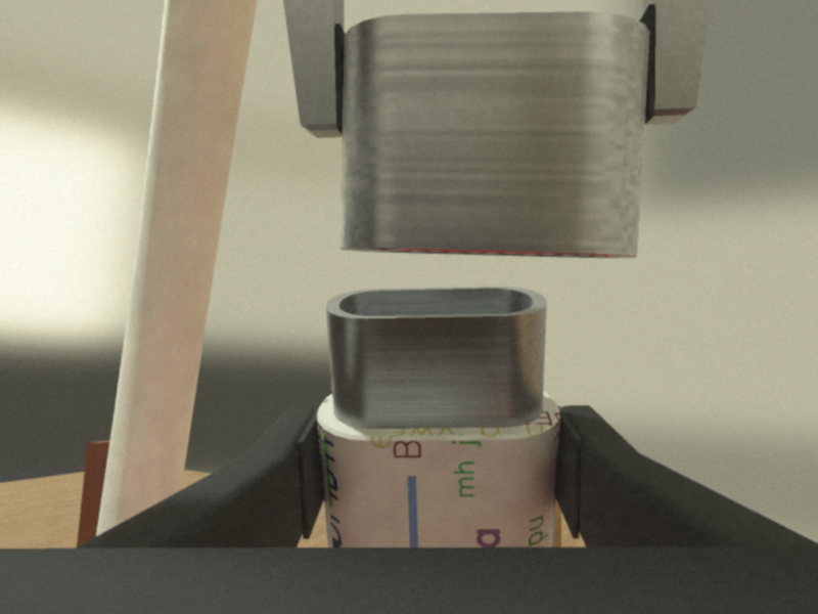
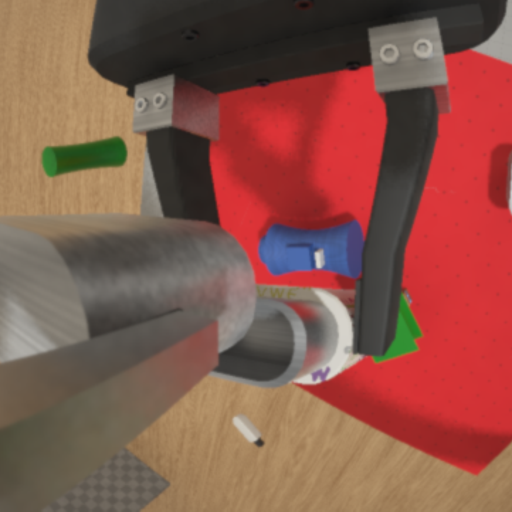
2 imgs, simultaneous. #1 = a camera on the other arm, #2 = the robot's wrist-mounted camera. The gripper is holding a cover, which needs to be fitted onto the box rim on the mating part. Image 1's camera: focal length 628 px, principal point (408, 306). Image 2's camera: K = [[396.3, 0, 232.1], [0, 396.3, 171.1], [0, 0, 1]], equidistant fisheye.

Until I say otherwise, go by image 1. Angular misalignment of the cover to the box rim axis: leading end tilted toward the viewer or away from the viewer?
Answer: toward
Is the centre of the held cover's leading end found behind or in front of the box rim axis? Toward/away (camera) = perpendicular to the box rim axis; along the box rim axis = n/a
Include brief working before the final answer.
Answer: Image 1: leading end at (484, 254), box rim at (435, 301)
Image 2: leading end at (158, 276), box rim at (216, 336)
Let g be the gap along the axis, d the offset away from image 1's camera, and s the offset to the right in image 1
s ≈ 8.3 mm
In image 1 it looks 7.3 mm out along the axis: 0.95 g + 0.3 d - 0.01 s = 7.3
In image 2 it looks -12.8 mm across the axis (down is positive): 0.96 d - 0.27 s = -12.8
Solving: g = 11.2 mm, d = -11.0 mm
So: in front
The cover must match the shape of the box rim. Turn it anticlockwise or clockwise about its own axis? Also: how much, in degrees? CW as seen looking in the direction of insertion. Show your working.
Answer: Across its leading end, its midline runs from (342, 250) to (633, 258)
Matched to the box rim, that would run from (340, 250) to (630, 258)
So it's rolled about 4° clockwise
So: anticlockwise, 4°
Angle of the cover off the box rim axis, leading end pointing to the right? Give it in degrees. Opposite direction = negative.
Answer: -2
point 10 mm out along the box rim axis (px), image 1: (434, 247)
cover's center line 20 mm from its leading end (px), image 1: (489, 125)
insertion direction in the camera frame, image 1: [0.03, 0.95, 0.31]
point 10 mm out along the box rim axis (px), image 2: (187, 338)
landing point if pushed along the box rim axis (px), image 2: (192, 280)
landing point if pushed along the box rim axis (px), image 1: (484, 321)
